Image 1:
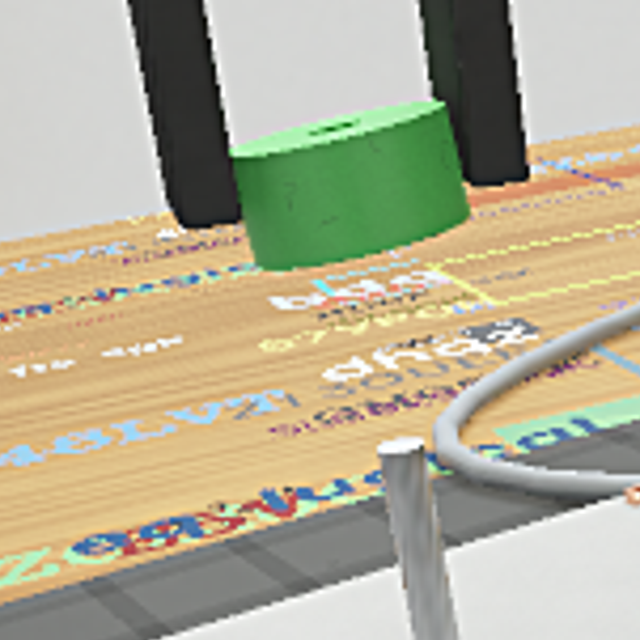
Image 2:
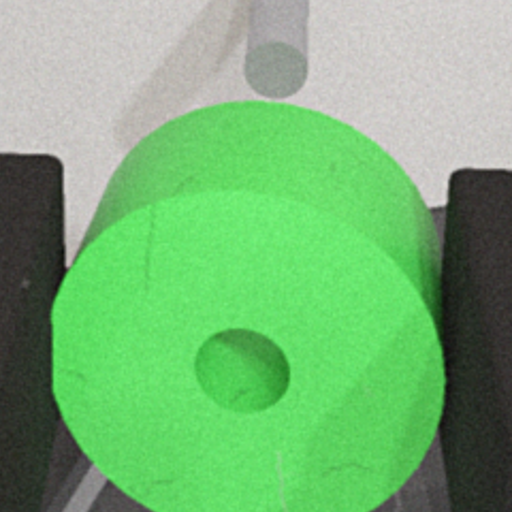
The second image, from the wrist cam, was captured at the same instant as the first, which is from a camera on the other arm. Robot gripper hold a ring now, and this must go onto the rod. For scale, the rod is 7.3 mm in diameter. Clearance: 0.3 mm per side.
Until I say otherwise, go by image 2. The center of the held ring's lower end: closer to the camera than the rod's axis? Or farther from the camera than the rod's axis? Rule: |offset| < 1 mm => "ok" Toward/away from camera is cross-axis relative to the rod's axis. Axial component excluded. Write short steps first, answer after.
Image 2: leading end at x=264, y=259, rod at x=276, y=70
Image 1: leading end at x=364, y=240, rod at x=400, y=445
Let g be the gap along the axis, d the offset away from image 2's camera, and s the offset to the right in image 2
s ≈ 0.0 mm
In image 2 it looks 17.3 mm out along the axis: 0.46 g + 0.89 d = 17.3
In image 1 it looks 30.1 mm out along the axis: 0.96 g - 0.27 d + 0.03 s = 30.1
Solving: g = 32.1 mm, d = 2.8 mm
=> Farther
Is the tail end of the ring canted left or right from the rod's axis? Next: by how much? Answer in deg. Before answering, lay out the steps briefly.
Leading end at x=264, y=259
10 mm back along its center line: x=251, y=325
If it were straight, that would be at x=260, y=329
The difference has a component of 9.1 px left
At about 11.67 px/mm, that's 9.1 / 11.67 = 0.8 mm
Its tail end leans asin(0.8 / 10) = 5° that way, so its leading end points right
=> 5° left
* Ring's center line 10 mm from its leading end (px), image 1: x=345, y=171
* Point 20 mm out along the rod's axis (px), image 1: x=376, y=317
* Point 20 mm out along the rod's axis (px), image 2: x=270, y=163
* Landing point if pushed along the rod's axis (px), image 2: x=275, y=93
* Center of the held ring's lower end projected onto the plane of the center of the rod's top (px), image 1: x=403, y=450
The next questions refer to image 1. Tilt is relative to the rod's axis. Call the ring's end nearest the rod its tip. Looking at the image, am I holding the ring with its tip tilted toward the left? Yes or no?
No
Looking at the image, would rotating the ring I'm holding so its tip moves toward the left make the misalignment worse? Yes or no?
No
